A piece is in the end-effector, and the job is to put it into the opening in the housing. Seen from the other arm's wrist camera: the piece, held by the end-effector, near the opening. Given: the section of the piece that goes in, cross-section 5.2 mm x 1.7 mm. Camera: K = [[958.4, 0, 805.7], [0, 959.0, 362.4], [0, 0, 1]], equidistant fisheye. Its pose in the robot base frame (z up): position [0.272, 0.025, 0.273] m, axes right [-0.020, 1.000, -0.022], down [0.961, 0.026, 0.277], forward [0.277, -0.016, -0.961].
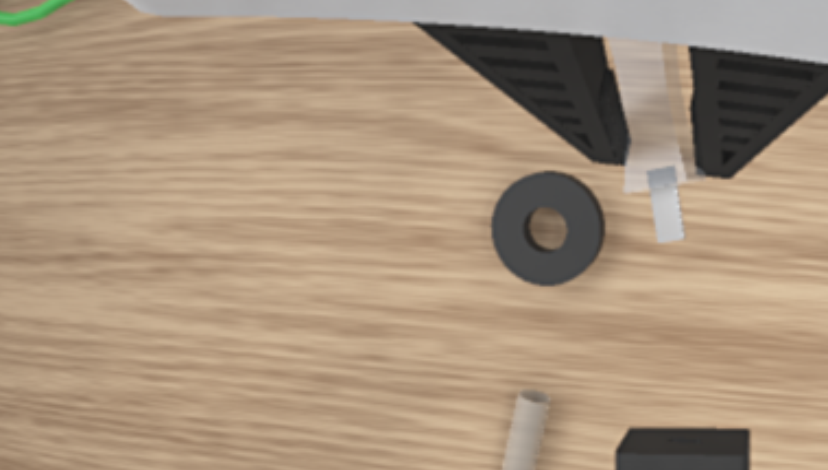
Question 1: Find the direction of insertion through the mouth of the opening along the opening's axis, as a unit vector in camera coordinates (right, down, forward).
[-0.01, 0.98, 0.18]

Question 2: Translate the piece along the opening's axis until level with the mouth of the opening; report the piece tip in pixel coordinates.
(674, 413)

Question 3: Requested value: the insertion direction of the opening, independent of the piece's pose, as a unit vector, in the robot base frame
[1.00, 0.01, 0.10]

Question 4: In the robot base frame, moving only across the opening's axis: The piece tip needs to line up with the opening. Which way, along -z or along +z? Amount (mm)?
+z, 16.8 mm

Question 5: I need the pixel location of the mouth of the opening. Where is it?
(684, 440)

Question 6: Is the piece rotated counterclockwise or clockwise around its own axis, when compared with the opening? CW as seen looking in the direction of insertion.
Clockwise

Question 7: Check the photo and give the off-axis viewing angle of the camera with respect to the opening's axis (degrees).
75°

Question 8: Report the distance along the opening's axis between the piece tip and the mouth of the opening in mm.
28.4 mm

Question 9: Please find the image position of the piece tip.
(673, 240)

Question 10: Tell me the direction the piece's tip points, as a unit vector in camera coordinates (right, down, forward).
[0.15, 0.98, 0.15]

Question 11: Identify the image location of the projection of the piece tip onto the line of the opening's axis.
(683, 247)

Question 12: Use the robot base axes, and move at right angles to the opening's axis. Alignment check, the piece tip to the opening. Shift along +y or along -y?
+y

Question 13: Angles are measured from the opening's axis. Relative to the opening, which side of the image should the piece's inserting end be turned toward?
Left

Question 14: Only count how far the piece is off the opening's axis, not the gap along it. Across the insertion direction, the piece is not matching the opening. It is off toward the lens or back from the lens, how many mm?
Back from the lens, 17.3 mm.

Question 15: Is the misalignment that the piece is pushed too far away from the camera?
Yes

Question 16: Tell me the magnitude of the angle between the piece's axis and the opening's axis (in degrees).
9°
